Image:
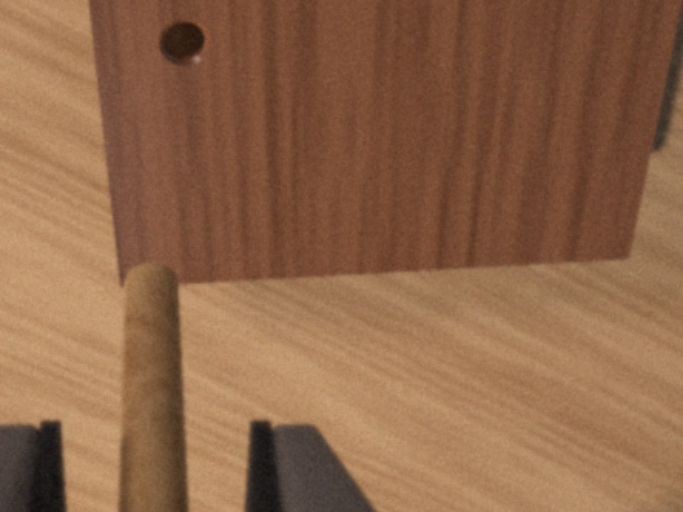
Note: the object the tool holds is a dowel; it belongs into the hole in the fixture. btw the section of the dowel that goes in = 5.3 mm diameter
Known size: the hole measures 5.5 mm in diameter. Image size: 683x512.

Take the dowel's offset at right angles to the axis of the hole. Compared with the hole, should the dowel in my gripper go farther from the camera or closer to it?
It should go closer to the camera.
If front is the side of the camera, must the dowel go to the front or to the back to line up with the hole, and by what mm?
To the front, 6.3 mm.
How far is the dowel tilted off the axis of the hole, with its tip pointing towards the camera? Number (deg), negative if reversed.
0
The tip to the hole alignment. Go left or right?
right
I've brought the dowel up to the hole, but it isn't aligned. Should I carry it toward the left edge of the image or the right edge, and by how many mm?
The right edge, 4.5 mm
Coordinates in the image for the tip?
(151, 284)
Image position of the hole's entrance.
(184, 42)
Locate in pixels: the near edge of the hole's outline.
(184, 23)
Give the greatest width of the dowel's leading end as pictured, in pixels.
54 px
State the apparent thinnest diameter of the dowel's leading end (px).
42 px
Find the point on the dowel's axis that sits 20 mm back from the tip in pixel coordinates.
(152, 443)
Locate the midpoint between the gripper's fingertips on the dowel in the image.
(155, 472)
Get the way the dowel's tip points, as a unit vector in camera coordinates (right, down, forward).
[-0.01, -0.49, 0.87]
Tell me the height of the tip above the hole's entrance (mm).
41.6 mm
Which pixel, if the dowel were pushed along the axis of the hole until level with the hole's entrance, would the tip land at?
(151, 86)
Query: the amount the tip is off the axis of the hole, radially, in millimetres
7.7 mm
